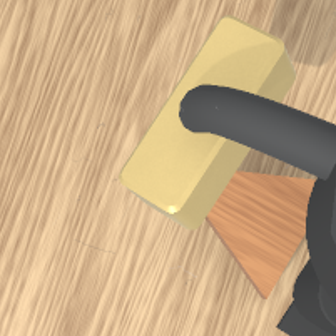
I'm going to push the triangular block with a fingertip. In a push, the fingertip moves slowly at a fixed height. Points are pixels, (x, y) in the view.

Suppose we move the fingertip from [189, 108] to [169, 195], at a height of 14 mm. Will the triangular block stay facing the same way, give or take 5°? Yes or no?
No
